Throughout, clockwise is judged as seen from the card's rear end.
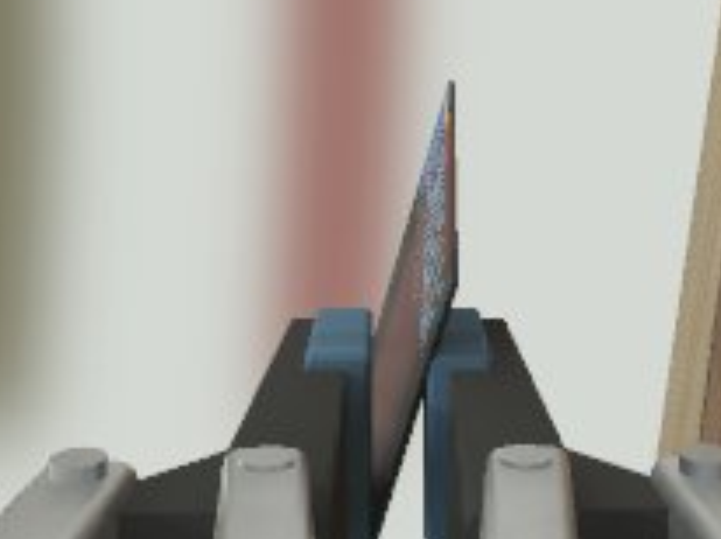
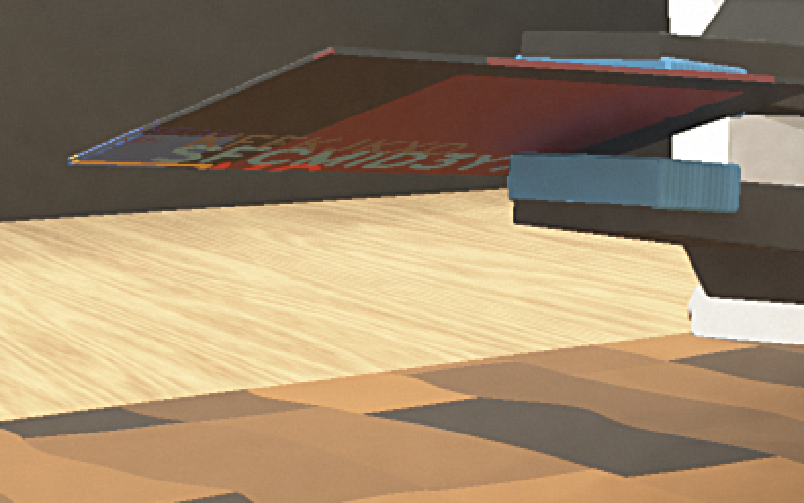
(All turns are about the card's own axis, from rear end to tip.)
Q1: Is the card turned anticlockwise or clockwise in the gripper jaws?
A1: Clockwise
